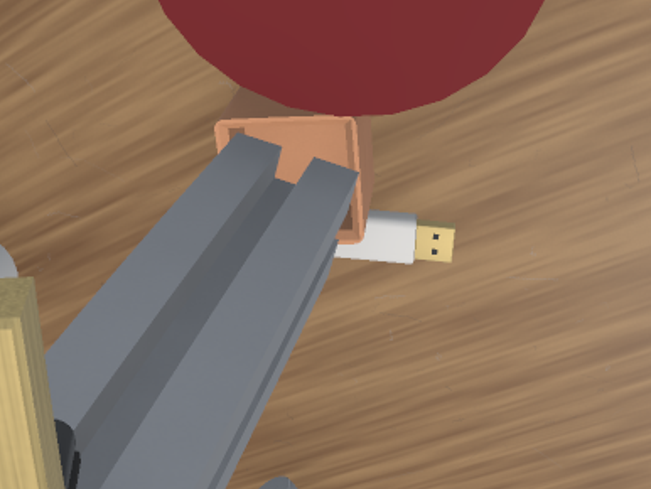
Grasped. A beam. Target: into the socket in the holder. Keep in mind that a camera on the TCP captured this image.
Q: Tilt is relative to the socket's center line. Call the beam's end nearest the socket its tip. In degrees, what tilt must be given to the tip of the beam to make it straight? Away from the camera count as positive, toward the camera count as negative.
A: +2°
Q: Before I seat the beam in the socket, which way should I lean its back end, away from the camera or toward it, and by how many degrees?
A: Toward the camera, by 2 degrees.
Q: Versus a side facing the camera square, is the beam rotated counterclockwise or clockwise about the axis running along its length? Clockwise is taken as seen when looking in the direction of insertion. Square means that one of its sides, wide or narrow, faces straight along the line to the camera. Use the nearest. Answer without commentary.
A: Counterclockwise
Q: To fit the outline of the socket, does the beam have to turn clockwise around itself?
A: No
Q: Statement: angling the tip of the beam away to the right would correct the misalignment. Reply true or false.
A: false
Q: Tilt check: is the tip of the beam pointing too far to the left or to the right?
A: right
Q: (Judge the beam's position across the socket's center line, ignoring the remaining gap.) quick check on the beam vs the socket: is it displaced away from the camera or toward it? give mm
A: toward the camera, 5.7 mm
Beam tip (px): (284, 206)
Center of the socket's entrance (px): (290, 182)
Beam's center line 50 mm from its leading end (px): (216, 311)
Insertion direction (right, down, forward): [0.22, -0.62, 0.75]
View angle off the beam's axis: 29 deg
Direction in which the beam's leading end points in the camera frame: [0.33, -0.60, 0.73]
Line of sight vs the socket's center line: 26 deg
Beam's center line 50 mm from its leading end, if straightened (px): (242, 315)
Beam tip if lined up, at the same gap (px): (274, 224)
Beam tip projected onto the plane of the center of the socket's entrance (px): (299, 165)
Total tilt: 6 deg
